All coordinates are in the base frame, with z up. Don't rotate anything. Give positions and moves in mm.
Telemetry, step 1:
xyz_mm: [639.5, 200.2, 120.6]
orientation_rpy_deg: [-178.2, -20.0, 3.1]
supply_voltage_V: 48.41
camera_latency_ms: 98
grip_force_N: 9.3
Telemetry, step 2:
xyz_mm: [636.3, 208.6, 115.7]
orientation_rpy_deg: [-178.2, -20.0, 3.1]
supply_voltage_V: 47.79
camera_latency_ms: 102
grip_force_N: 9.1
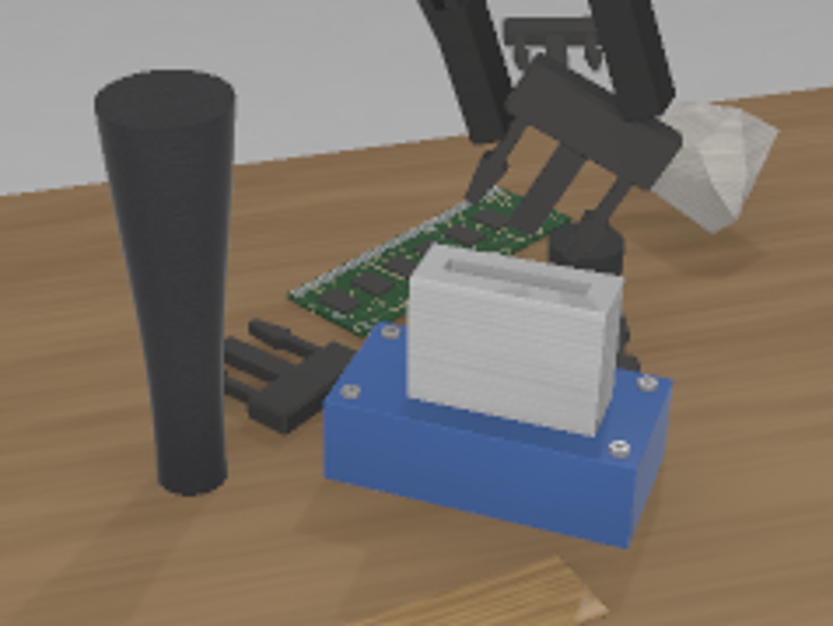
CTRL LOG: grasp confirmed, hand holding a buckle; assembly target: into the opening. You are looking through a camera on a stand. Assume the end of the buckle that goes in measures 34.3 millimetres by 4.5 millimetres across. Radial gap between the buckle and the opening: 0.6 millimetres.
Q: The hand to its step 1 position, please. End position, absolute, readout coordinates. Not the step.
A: [639.5, 200.2, 120.6]

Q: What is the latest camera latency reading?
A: 102 ms

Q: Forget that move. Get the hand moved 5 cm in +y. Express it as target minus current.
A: [0.0, 50.0, 0.0]
